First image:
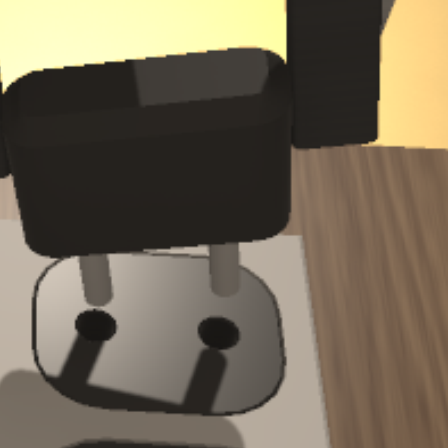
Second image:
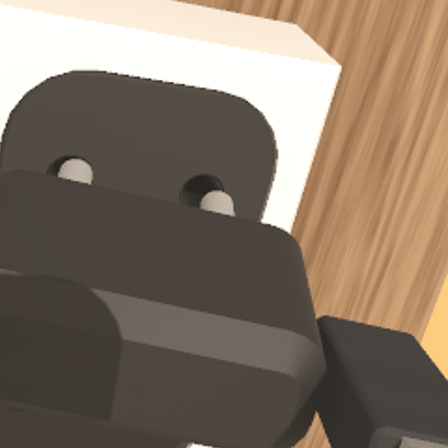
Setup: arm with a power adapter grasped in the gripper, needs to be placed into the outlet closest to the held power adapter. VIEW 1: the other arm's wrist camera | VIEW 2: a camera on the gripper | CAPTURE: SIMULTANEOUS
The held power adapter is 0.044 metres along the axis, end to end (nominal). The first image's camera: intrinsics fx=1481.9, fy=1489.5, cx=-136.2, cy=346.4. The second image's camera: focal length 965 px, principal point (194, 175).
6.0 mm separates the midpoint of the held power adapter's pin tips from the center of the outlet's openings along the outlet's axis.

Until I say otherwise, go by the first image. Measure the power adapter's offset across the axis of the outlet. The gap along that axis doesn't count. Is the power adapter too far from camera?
Yes
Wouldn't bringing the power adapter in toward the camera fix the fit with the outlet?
Yes
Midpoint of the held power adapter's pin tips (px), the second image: (147, 188)
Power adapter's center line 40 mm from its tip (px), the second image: (126, 357)
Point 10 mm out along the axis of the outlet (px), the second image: (149, 219)
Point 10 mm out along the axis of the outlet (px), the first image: (167, 288)
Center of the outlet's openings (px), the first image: (157, 329)
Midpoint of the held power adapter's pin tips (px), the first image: (161, 292)
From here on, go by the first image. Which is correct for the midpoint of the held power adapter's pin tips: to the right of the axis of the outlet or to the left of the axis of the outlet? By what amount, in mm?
Left, 1 mm
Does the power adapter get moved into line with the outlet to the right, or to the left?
right
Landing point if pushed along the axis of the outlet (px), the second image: (139, 170)
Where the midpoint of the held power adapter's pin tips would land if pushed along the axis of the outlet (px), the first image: (155, 316)
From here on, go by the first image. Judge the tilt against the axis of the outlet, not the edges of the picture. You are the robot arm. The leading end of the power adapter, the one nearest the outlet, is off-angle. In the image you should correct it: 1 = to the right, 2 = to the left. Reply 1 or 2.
2
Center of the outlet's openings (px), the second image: (137, 186)
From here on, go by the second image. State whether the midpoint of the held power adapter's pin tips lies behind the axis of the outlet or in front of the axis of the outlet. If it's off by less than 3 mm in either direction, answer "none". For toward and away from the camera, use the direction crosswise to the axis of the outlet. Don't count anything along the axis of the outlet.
none
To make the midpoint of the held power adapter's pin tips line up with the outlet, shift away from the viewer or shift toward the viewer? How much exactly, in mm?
Away, 2 mm
